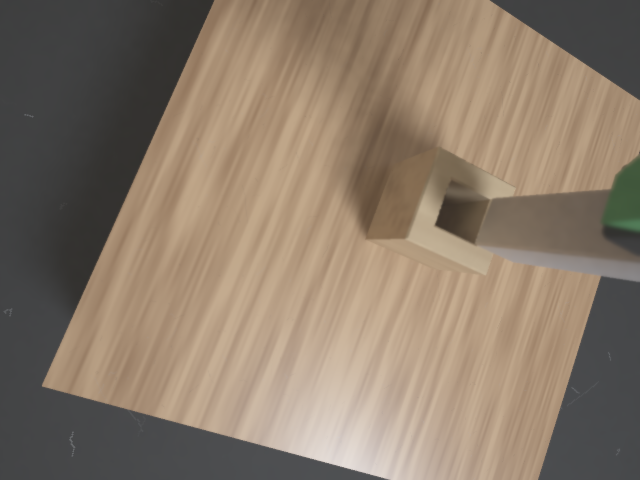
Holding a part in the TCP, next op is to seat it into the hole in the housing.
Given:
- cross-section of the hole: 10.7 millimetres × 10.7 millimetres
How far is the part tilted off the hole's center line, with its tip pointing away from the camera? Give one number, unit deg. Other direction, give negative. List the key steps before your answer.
Tip at [504, 230]
10 mm back along its center line: [543, 232]
If it were straight, that would be at [546, 229]
The difference has a component of 2.7 px towards the camera
At about 4.74 px/mm, that's 2.7 / 4.74 = 0.6 mm
Its tail end leans asin(0.6 / 10) = 3° that way, so its tip points away from the camera
So: 3

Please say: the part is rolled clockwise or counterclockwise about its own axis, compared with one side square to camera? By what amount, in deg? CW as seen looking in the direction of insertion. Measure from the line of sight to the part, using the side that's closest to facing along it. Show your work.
Across its tip, its midline runs from [495, 254] to [513, 206]
Square to the camera, that would run from [503, 255] to [506, 204]
So it's rolled about 20° clockwise
So: 20° clockwise

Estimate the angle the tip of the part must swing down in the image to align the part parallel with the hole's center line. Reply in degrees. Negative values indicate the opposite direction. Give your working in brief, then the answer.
Tip at [504, 230]
10 mm back along its center line: [543, 232]
If it were straight, that would be at [546, 229]
The difference has a component of 2.9 px down in the image
At about 5.83 px/mm, that's 2.9 / 5.83 = 0.5 mm
Its tail end leans asin(0.5 / 10) = 3° that way, so its tip points up in the image
So: 3

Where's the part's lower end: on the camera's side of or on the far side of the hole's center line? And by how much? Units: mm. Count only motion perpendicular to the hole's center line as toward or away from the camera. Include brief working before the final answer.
Tip at [504, 230], hole at [464, 211]
Gap along the axis ≈ 9.3 mm
Pushed straight in, it lands at [474, 231]
Its miss has a component of 8.9 px away from the camera
Scale that way ≈ 3.99 px/mm
Offset = 8.9 / 3.99 = 2.2 mm
So: 2.2 mm to the far side

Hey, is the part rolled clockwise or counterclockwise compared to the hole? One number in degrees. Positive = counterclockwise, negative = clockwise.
0

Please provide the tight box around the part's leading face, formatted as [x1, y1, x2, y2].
[474, 196, 533, 263]

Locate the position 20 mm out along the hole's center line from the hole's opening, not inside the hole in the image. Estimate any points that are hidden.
[536, 203]

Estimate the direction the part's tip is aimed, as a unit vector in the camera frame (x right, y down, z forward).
[-0.22, -0.05, 0.97]
